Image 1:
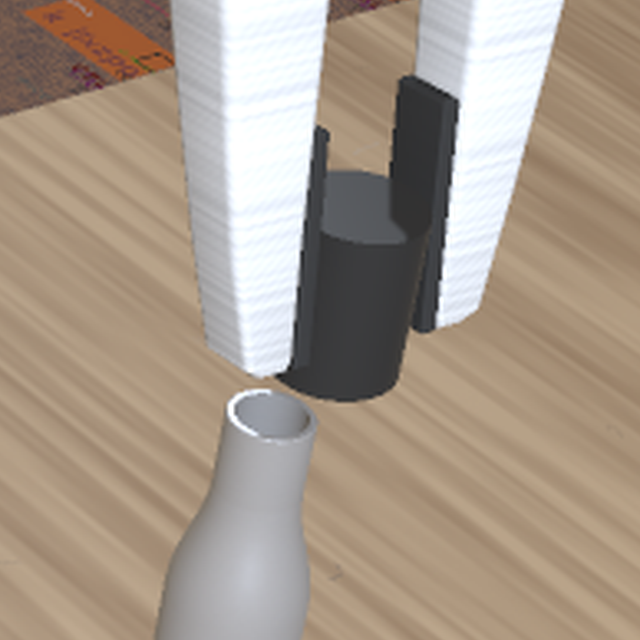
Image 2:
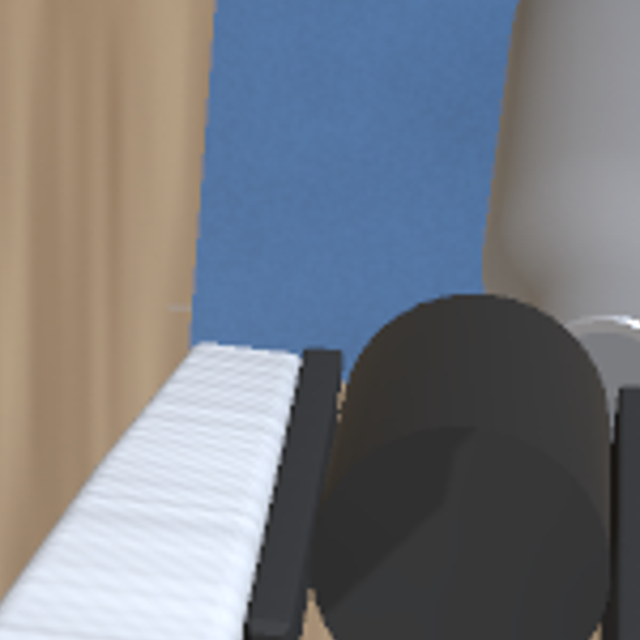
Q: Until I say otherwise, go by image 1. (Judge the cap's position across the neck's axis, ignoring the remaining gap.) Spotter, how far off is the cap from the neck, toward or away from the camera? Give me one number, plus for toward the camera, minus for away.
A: -6 mm
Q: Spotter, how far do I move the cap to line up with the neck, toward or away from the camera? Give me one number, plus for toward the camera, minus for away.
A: +6 mm
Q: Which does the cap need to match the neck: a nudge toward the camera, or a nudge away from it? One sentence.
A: It needs a nudge toward the camera.
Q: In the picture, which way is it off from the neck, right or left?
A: right
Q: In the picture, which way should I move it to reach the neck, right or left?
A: left
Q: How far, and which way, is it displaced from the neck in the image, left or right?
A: 5 mm right
